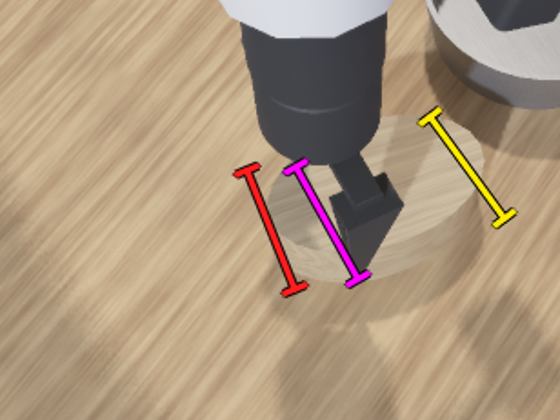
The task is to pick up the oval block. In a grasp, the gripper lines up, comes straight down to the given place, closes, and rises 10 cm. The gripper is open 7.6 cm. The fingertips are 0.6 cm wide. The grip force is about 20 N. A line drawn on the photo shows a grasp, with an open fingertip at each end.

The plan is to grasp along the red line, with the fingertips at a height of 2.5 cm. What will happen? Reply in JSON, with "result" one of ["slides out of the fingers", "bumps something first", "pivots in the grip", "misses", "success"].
{"result": "slides out of the fingers"}
